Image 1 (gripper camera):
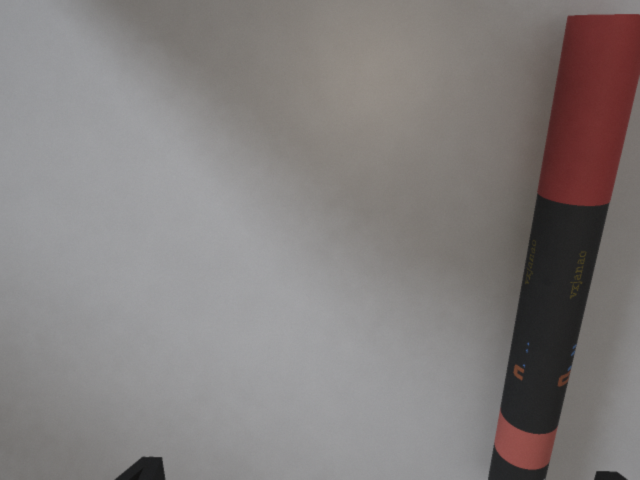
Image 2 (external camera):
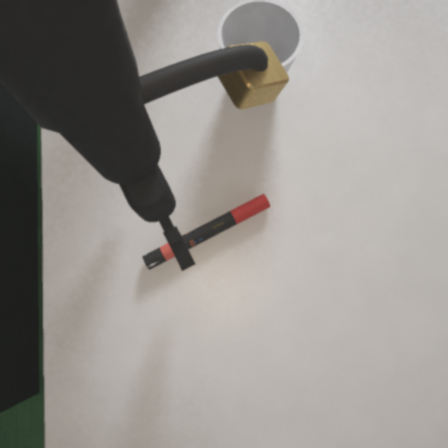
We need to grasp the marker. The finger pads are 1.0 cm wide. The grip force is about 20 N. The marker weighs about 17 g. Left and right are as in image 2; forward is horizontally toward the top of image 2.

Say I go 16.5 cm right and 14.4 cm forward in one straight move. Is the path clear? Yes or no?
No
